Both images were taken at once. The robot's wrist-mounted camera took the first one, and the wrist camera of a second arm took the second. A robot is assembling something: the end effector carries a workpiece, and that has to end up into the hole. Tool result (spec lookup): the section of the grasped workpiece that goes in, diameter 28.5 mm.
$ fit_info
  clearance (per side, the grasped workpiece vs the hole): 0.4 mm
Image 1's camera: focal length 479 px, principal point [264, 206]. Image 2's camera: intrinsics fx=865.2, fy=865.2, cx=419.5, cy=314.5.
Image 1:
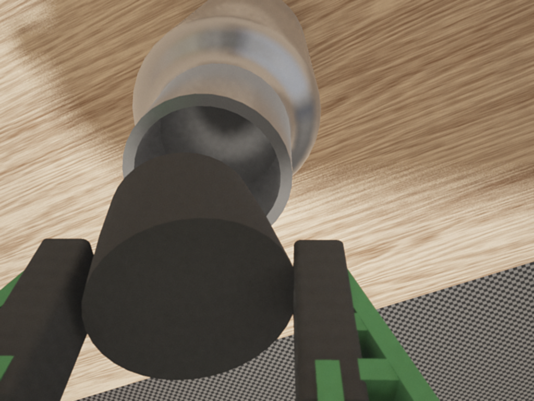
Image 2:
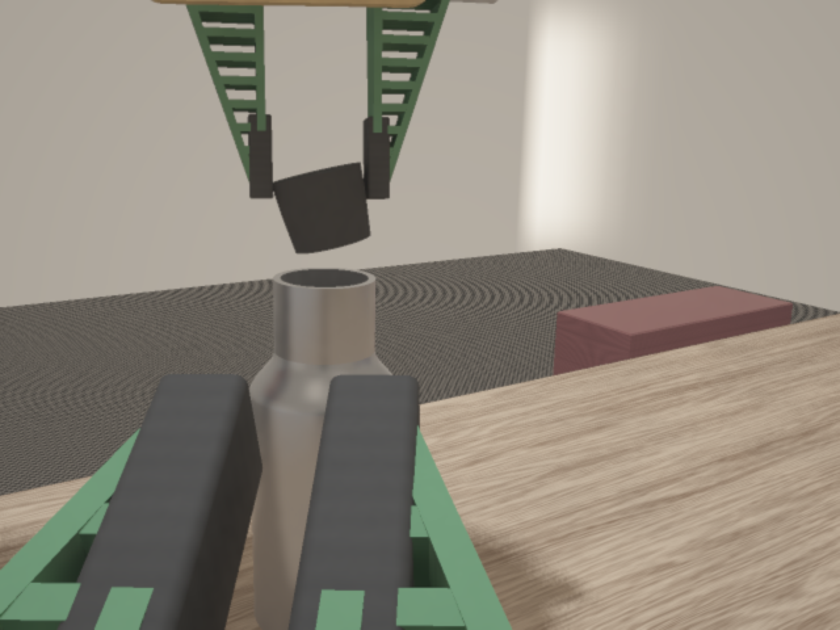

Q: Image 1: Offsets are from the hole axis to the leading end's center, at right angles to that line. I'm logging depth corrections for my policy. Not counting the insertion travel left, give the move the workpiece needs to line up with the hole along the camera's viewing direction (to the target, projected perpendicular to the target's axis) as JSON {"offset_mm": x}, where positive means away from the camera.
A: {"offset_mm": -3.6}
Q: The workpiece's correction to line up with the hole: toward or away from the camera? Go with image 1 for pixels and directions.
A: Toward
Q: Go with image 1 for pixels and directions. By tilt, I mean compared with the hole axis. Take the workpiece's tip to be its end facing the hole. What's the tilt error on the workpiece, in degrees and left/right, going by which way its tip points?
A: 14° left
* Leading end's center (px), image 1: [183, 216]
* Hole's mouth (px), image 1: [207, 177]
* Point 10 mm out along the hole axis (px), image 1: [200, 201]
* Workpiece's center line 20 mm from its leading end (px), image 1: [192, 289]
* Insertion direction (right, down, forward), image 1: [0.03, -0.48, 0.88]
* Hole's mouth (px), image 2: [324, 277]
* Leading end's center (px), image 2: [333, 243]
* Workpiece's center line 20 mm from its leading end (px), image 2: [318, 184]
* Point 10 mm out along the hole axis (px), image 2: [324, 248]
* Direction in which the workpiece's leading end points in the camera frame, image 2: [0.22, 0.95, 0.23]
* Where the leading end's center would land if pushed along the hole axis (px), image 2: [333, 275]
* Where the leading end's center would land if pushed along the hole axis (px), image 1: [192, 189]
